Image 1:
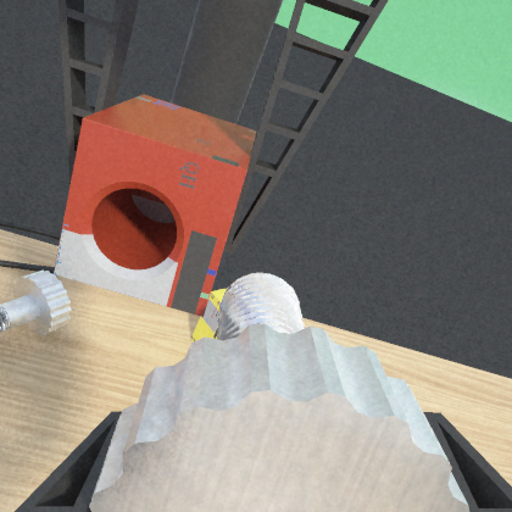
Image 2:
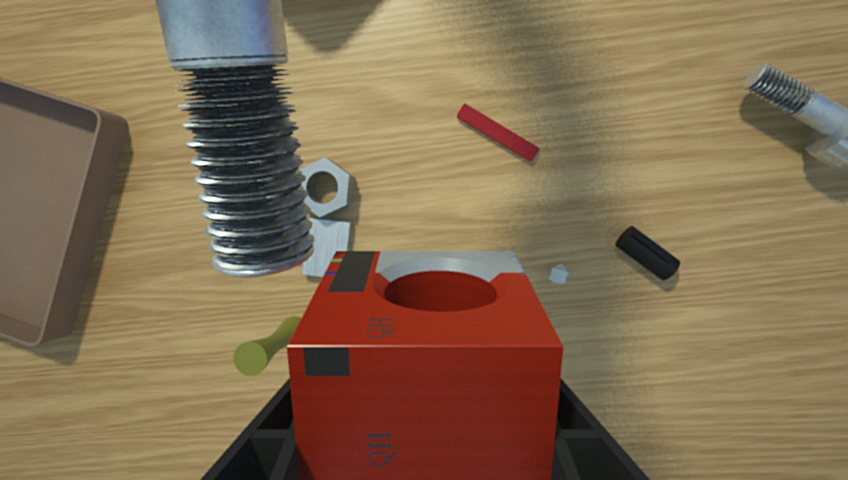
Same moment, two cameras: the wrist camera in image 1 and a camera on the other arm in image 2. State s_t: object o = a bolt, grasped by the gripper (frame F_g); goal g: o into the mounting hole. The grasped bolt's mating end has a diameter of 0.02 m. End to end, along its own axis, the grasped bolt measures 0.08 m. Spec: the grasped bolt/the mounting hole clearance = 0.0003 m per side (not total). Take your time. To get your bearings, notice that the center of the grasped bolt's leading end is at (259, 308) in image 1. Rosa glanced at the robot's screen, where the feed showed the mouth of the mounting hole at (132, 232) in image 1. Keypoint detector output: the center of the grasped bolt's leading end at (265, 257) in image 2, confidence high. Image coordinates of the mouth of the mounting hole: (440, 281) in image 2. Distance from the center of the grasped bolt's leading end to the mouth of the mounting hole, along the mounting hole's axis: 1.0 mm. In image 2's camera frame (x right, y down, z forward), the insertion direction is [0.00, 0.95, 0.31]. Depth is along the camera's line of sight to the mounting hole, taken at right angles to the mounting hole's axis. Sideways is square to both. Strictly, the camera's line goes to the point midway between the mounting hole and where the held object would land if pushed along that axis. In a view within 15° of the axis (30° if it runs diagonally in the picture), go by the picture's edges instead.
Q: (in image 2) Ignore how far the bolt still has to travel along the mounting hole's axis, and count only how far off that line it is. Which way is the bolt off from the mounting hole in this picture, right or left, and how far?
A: Left, 32.4 mm
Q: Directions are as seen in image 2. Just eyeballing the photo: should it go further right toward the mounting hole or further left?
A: It should go further right.
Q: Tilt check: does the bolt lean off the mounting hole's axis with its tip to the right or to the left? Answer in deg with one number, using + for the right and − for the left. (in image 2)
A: 3
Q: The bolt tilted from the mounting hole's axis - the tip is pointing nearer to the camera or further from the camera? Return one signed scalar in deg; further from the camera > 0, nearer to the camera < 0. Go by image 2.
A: 2
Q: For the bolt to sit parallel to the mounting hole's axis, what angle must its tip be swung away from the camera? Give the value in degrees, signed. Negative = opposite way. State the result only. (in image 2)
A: -2
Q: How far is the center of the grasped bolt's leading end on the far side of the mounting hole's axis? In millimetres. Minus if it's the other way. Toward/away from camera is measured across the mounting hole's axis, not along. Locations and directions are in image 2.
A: 14.8
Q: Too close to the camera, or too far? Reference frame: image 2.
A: Too far.
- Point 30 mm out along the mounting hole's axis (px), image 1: (97, 278)
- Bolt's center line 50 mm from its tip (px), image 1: (268, 421)
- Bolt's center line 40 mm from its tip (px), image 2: (227, 40)
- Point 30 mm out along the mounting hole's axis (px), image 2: (442, 110)
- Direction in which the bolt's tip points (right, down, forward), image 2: [0.05, 0.94, 0.35]
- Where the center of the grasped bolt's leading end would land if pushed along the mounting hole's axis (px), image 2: (266, 262)
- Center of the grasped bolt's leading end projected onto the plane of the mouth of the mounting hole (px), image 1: (259, 306)
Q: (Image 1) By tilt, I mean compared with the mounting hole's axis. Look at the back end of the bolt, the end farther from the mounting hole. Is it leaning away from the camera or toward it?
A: Toward it
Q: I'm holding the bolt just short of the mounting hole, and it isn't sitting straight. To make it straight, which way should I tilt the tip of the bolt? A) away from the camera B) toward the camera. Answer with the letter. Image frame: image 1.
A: B
